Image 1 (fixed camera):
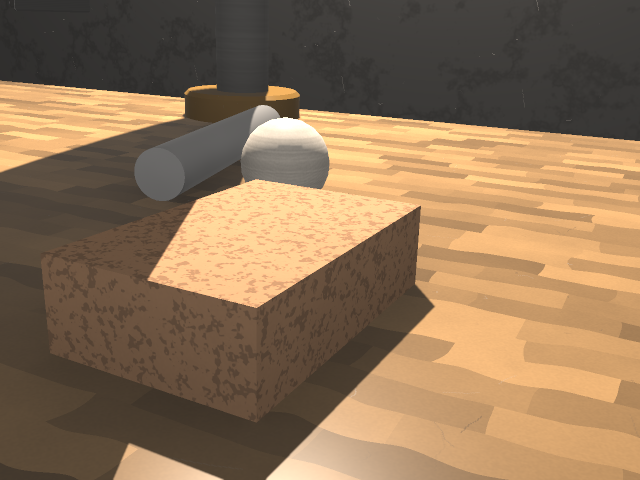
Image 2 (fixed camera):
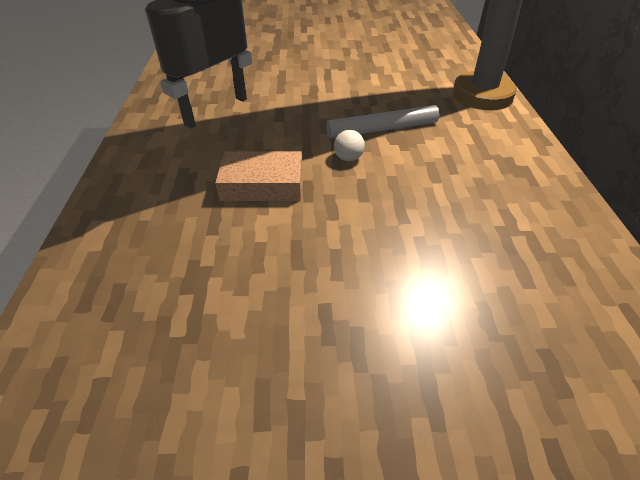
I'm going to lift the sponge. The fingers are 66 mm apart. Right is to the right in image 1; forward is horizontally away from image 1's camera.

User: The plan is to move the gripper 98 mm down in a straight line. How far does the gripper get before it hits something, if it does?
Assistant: About 80 mm
